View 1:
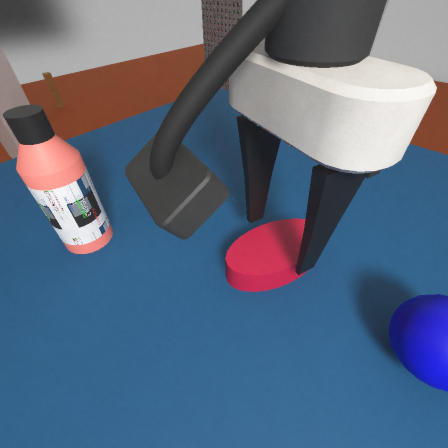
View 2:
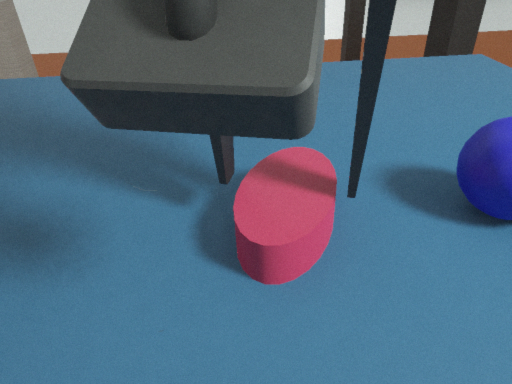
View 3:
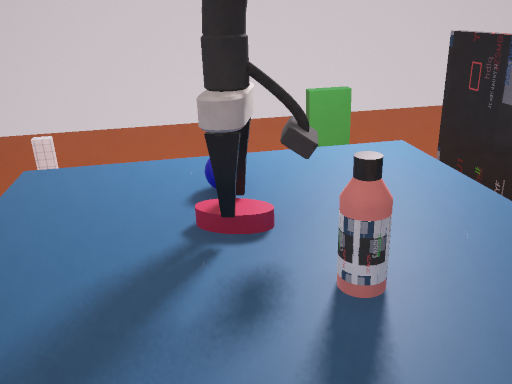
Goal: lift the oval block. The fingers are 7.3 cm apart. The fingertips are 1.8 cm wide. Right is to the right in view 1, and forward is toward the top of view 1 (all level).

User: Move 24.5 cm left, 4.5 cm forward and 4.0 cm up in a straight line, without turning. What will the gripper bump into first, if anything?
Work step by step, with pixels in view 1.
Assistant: Path of the gripper's tip: (277, 242) to (35, 184)
Height above the table: 2.9 cm to 7.0 cm
After 16.9 cm, a finger hits the bottle at (76, 149).
Answer: The bottle
